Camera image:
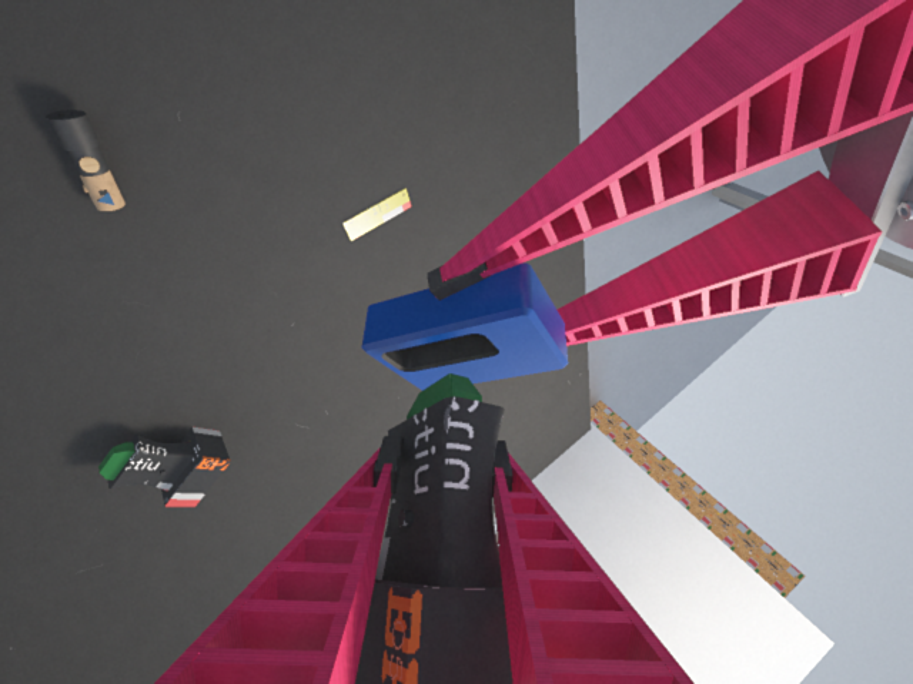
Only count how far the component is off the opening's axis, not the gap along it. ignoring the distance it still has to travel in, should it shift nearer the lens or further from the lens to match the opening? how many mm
nearer the lens, 3 mm

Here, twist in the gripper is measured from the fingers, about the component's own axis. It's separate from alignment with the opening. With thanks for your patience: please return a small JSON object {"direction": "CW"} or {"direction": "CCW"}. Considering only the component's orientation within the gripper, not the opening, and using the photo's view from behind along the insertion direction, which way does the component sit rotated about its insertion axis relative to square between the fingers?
{"direction": "CW"}

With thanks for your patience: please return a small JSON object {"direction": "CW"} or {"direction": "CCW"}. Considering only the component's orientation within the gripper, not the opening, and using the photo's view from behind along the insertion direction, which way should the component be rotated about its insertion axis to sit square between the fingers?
{"direction": "CCW"}

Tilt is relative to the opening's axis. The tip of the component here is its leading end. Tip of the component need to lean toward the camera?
No

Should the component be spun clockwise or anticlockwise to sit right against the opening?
clockwise

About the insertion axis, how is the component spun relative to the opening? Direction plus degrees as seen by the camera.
CCW 32°

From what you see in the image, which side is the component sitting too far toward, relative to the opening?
The right
